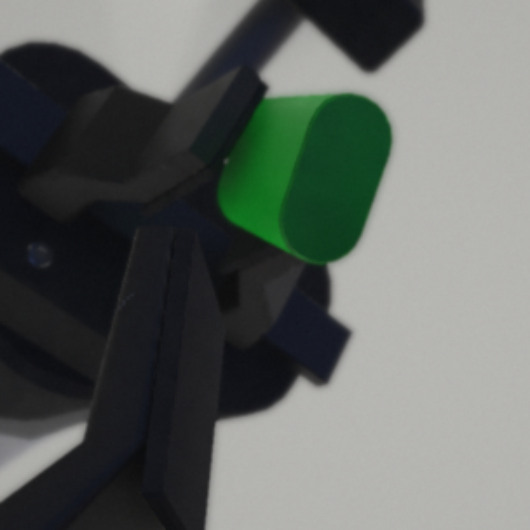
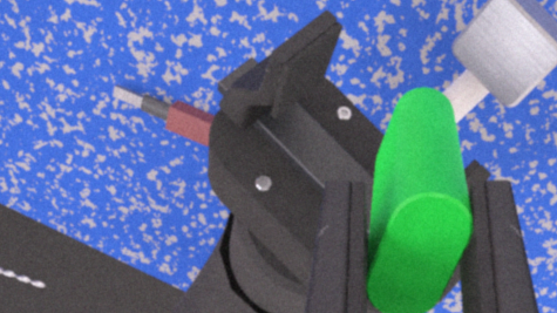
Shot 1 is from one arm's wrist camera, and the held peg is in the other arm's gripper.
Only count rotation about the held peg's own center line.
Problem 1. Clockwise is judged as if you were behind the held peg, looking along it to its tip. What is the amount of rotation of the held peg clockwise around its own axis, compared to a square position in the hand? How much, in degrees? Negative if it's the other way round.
19.2

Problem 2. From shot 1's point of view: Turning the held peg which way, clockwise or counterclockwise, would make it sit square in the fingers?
clockwise

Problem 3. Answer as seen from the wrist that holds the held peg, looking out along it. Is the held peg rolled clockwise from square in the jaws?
yes

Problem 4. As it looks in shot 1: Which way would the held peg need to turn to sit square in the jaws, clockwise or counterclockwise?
clockwise

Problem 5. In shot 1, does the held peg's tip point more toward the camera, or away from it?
toward
